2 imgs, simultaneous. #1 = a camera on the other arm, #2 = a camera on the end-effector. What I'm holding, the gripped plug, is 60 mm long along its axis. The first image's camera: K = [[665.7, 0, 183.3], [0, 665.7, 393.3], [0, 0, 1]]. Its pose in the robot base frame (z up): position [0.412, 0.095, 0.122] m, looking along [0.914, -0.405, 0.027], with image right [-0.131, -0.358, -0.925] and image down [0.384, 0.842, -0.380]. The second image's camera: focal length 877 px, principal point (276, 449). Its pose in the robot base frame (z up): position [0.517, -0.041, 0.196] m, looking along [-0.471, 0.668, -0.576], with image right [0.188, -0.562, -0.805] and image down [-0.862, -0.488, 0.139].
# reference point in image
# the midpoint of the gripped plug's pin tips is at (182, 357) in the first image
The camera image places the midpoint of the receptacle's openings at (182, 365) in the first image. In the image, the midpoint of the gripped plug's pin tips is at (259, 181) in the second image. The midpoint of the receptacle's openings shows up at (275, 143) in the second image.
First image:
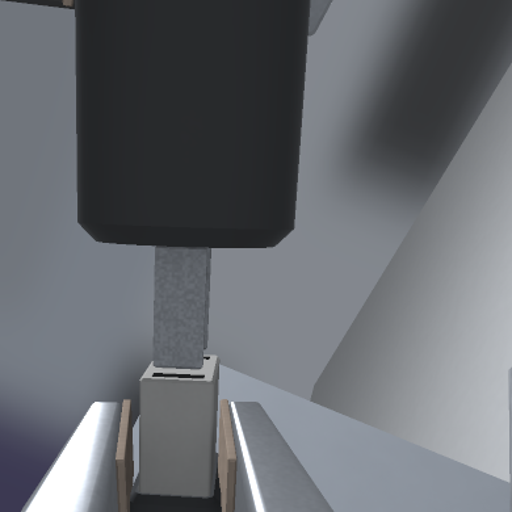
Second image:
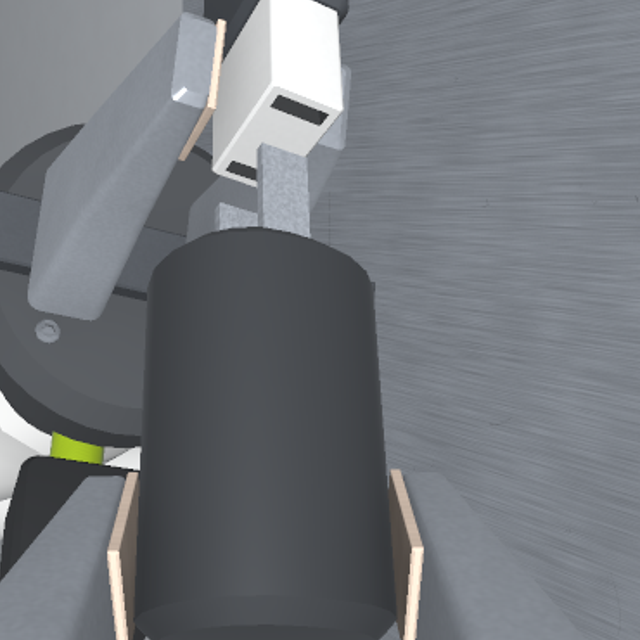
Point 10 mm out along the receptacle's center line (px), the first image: (184, 296)
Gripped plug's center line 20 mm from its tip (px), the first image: (186, 205)
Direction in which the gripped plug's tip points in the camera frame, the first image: [-0.03, 0.96, 0.26]
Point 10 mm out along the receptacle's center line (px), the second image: (276, 207)
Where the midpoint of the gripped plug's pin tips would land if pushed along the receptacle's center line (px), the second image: (259, 168)
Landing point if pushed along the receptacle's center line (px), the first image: (181, 373)

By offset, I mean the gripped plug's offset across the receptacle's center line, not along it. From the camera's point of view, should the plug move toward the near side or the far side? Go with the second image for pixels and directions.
Toward the near side.

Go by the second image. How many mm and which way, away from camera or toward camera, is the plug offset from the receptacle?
4.5 mm away from the camera.

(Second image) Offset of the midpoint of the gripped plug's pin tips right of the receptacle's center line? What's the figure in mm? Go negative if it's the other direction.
-2.1

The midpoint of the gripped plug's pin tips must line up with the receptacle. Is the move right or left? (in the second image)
Right

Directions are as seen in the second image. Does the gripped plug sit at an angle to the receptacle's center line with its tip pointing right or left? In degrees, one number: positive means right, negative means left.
0

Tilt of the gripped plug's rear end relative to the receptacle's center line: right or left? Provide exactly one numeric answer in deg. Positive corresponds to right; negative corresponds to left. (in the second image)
0

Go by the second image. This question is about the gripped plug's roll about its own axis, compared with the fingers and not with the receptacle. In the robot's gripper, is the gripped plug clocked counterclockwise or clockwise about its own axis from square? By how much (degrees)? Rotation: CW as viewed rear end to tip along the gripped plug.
27° clockwise

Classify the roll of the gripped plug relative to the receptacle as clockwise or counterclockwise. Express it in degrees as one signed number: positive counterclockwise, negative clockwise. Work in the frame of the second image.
+1
